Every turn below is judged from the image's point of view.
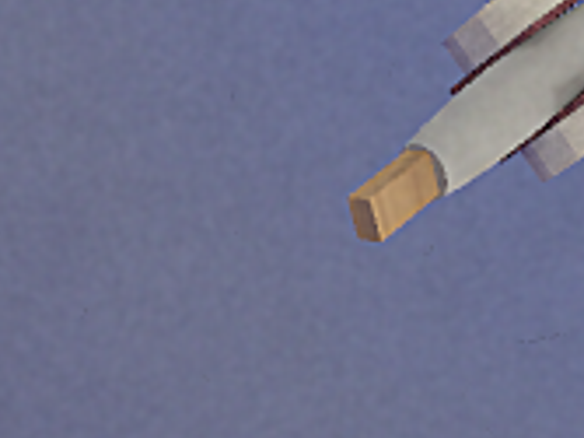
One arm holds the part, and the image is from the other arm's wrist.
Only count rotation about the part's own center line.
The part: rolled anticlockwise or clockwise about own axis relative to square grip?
clockwise
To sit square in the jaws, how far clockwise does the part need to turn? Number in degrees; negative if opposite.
-31
